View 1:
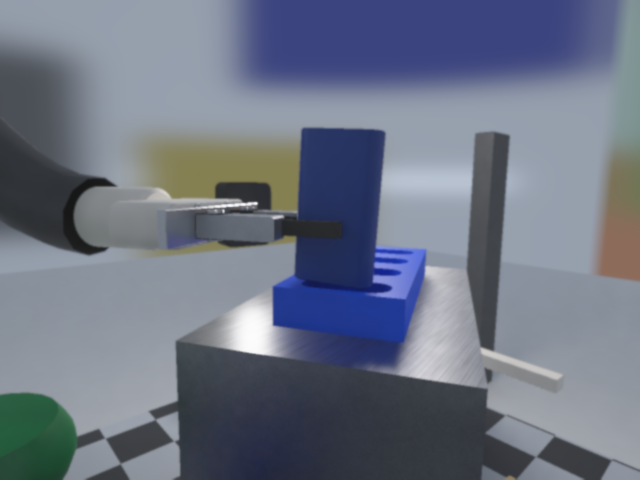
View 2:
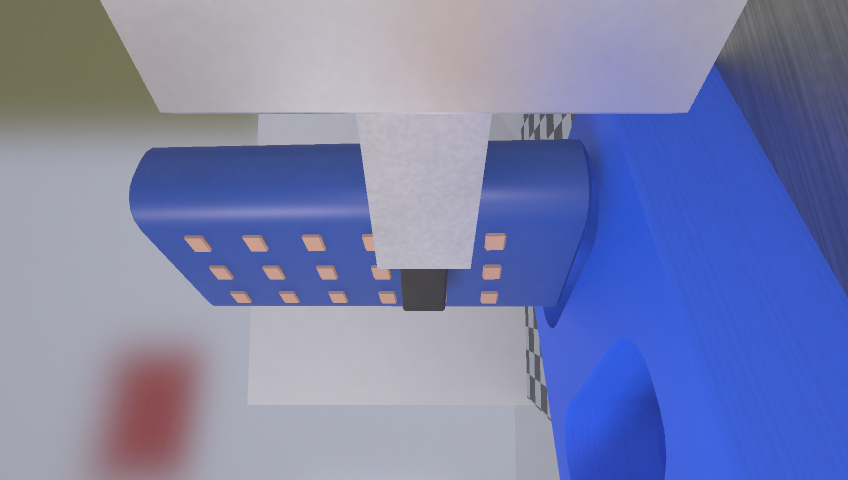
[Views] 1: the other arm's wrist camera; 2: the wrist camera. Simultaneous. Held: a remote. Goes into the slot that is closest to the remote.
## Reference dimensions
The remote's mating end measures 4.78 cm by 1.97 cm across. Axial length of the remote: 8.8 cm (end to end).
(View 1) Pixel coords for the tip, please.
x=332, y=280
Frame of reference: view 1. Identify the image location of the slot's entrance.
x=346, y=285
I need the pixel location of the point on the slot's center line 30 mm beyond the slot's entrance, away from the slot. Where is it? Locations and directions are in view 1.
x=347, y=234
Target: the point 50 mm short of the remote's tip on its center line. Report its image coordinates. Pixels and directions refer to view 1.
x=338, y=196
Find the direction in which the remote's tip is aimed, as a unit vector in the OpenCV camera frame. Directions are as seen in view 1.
[-0.06, 0.98, 0.18]
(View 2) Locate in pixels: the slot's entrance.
x=563, y=246
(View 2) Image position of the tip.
x=566, y=232
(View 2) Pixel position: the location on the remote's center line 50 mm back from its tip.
x=346, y=233
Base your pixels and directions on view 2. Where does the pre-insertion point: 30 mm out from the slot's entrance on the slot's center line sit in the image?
x=438, y=246
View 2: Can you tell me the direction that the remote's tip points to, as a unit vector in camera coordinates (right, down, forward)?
[1.00, -0.01, -0.07]
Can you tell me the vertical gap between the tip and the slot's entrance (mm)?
1.7 mm
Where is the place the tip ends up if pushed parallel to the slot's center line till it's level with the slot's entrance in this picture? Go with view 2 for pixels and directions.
x=573, y=232
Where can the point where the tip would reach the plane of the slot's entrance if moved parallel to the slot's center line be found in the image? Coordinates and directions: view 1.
x=332, y=282
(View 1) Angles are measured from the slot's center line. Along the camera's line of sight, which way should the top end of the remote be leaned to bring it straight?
Away from the camera
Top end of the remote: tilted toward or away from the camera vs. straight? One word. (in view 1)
toward
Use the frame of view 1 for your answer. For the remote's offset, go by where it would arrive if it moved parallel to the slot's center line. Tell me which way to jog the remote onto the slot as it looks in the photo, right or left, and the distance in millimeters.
Right, 8.1 millimeters
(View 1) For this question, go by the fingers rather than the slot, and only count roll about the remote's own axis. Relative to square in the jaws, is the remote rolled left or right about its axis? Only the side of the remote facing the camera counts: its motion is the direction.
left
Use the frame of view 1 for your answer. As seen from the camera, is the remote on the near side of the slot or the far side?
far
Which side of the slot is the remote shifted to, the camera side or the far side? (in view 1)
The far side, 4.8 mm.
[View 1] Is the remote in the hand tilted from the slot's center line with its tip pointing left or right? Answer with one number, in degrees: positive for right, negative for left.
-3
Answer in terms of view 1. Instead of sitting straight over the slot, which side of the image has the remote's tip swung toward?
Left
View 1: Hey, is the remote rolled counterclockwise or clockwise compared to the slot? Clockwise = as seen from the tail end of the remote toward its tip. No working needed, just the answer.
clockwise
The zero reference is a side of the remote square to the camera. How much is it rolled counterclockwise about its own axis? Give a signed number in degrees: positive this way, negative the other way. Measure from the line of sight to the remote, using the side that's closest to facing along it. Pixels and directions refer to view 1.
-18
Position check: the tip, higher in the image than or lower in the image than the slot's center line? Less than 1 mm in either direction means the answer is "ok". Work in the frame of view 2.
higher
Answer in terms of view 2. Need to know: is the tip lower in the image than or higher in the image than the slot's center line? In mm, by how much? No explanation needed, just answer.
higher, 3.3 mm
